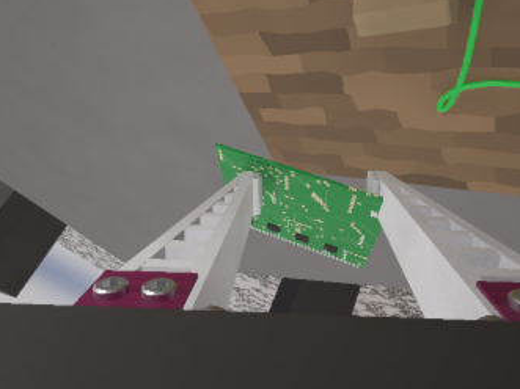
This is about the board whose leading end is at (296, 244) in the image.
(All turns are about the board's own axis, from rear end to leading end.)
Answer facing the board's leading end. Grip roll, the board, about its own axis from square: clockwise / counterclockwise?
Counterclockwise
